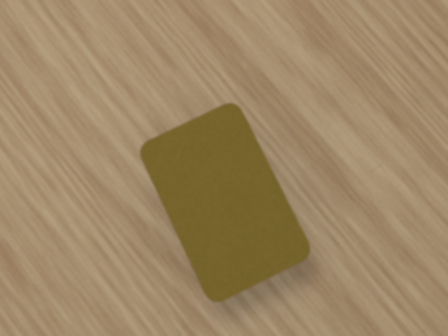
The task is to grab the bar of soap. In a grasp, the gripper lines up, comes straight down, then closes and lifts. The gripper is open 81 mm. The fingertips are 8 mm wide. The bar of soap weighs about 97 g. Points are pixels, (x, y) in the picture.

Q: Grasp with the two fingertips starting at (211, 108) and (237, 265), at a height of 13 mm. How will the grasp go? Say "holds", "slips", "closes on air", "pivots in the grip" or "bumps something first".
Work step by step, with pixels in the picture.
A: Way in: a finger hits the bar of soap at (229, 266).
Answer: bumps something first
